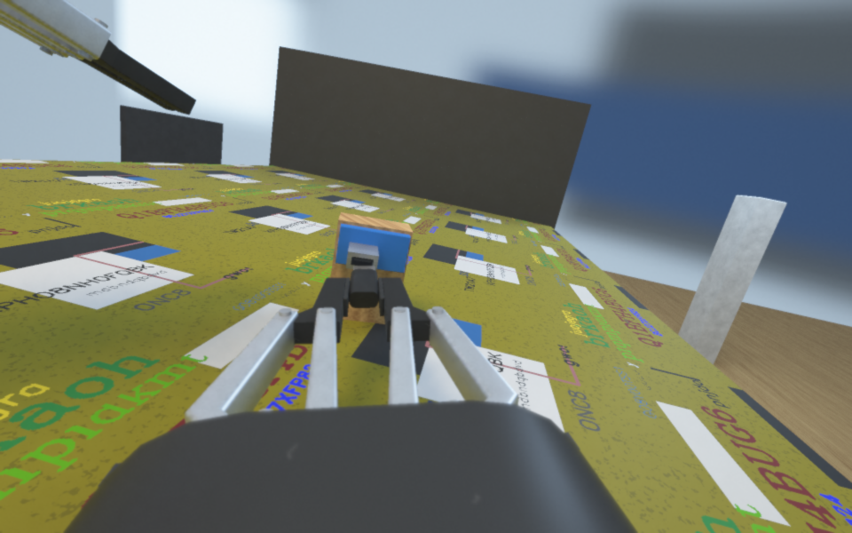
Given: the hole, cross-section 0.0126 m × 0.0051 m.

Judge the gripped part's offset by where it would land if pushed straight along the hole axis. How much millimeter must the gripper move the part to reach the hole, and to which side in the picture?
1.2 mm to the left

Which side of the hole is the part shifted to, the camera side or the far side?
The far side, 4.0 mm.

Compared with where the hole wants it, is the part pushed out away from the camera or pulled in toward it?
Pushed out

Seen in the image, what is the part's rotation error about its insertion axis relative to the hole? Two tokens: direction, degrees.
anticlockwise 8

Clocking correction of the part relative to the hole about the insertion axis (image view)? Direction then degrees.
CW 8 deg

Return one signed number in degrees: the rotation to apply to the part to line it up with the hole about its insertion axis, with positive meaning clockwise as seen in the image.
8
